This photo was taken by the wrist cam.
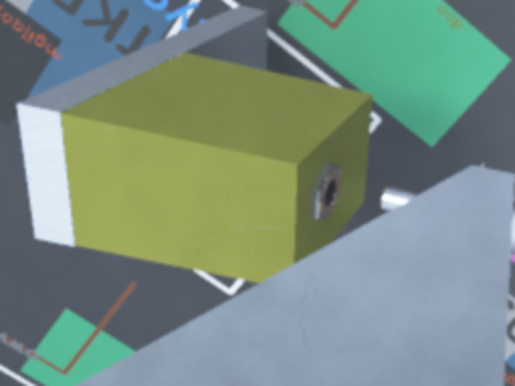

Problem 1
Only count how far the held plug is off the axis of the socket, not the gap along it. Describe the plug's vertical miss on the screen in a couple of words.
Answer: Too far up

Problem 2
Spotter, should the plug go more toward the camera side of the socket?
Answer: Yes

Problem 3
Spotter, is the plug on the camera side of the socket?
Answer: No

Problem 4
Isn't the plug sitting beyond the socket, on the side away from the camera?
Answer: Yes
